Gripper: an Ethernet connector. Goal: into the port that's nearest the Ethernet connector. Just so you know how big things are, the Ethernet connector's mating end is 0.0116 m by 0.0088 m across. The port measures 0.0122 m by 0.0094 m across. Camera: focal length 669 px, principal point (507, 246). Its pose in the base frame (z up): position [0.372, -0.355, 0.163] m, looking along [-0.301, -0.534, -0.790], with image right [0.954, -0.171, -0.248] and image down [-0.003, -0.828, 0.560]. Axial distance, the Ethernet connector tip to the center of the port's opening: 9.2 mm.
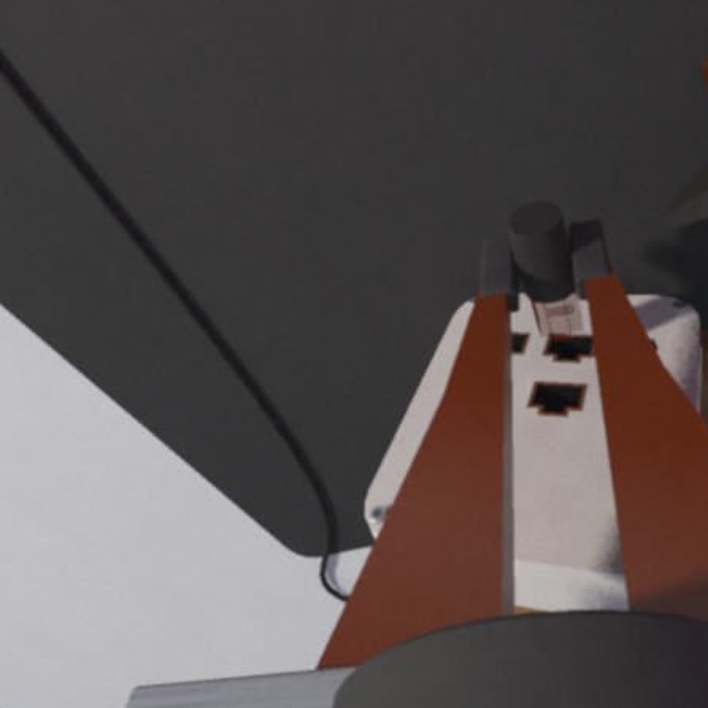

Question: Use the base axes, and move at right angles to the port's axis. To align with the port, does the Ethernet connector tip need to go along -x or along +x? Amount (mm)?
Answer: +x, 1 mm
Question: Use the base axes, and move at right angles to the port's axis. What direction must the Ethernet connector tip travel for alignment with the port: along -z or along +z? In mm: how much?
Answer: -z, 2 mm
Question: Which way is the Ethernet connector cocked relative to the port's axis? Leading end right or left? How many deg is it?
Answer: right, 3 degrees
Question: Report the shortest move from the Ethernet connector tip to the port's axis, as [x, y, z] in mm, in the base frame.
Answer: [0.8, 0.0, -2.4]
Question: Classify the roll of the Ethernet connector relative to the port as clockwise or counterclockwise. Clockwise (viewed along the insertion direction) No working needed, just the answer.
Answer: counterclockwise
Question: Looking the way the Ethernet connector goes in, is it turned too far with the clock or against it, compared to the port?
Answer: Against it
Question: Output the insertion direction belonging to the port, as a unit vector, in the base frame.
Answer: [0.00, -1.00, 0.00]
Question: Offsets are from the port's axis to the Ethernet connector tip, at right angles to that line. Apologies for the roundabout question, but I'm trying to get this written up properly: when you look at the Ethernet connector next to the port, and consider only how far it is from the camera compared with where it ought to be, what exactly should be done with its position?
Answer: Move it farther from the camera
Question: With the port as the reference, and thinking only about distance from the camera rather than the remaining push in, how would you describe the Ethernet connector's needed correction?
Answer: Further from the camera
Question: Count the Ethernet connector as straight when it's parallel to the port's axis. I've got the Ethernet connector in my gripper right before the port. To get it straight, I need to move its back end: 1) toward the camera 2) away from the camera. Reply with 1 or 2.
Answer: 2
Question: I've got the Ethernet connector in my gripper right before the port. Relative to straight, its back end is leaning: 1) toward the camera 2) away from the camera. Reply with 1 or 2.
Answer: 1
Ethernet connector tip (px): (561, 325)
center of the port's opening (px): (570, 345)
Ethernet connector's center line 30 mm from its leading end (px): (539, 239)
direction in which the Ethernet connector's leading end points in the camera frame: [0.22, 0.76, 0.61]
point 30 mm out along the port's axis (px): (555, 256)
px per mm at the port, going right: 3.6
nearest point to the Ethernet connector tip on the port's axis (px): (566, 319)
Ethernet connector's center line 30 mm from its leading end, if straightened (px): (545, 231)
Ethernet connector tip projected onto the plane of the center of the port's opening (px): (566, 351)
